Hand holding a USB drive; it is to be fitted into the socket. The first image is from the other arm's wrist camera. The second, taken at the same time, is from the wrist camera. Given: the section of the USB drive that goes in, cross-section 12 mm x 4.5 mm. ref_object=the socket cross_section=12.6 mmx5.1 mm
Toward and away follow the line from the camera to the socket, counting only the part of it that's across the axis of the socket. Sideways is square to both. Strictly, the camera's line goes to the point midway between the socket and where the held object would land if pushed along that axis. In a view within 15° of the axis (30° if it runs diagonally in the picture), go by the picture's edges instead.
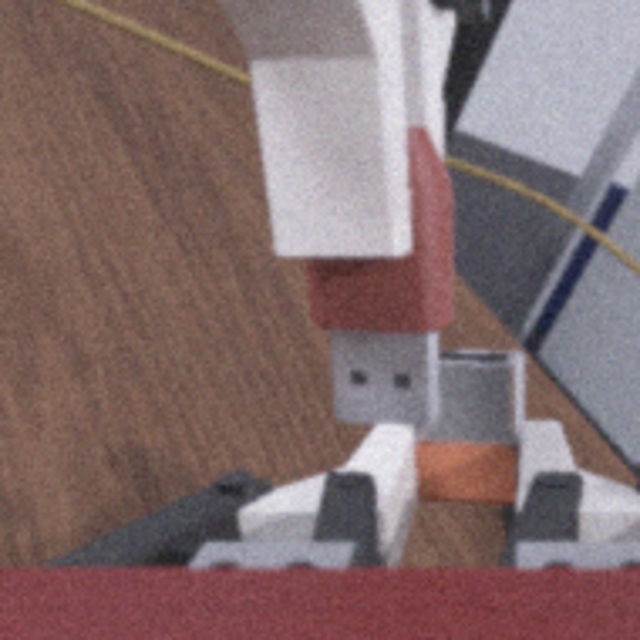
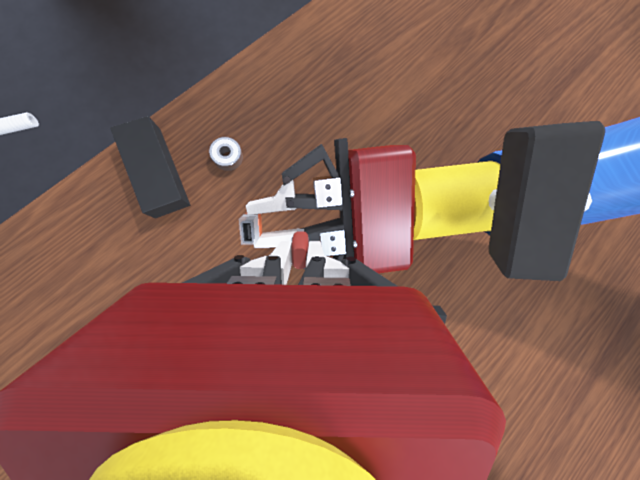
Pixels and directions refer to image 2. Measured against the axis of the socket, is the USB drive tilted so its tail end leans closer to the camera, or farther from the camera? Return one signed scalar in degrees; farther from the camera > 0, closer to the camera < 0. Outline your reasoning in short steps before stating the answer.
If it were straight, the USB drive would be seen about 20° from end-on
It's seen about 19° from end-on
Its tail end leans 20 - 19 = 1° closer to the camera, so its tip points farther from the camera
Final answer: -1

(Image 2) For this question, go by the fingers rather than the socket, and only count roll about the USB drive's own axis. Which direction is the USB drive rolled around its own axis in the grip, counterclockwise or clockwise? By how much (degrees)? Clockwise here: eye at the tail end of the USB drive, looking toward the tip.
0°

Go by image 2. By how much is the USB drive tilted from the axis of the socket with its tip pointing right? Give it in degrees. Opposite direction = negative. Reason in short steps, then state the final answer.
Tip at x=300, y=237
30 mm back along its center line: x=300, y=255
If it were straight, that would be at x=297, y=256
The difference has a component of 1.7 px right
At about 1.88 px/mm, that's 1.7 / 1.88 = 0.9 mm
Its tail end leans asin(0.9 / 30) = 2° that way, so its tip points left
Final answer: -2
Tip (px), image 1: x=388, y=418
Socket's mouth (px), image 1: x=468, y=357
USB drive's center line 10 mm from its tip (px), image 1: x=384, y=339
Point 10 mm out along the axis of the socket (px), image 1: x=466, y=294
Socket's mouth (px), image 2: x=247, y=232
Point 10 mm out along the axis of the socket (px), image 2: x=243, y=237
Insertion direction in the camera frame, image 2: [-0.02, -0.34, 0.94]
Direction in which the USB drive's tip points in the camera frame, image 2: [-0.06, -0.33, 0.94]
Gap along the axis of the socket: 0.3 mm
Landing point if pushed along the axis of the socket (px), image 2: x=300, y=237
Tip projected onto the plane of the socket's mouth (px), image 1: x=388, y=421
